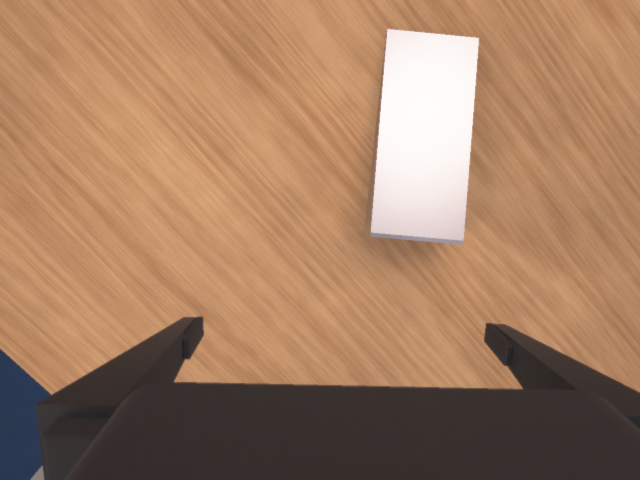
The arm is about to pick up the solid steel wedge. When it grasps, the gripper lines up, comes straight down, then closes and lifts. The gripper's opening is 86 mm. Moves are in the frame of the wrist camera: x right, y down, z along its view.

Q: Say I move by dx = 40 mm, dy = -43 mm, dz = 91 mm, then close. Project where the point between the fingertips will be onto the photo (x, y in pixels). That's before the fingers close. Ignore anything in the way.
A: (414, 209)

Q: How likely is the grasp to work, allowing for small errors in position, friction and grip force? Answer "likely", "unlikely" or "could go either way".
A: likely

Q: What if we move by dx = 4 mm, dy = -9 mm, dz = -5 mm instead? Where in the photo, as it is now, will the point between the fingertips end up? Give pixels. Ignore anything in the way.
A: (357, 303)

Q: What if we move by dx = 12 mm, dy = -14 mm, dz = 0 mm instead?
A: (382, 282)
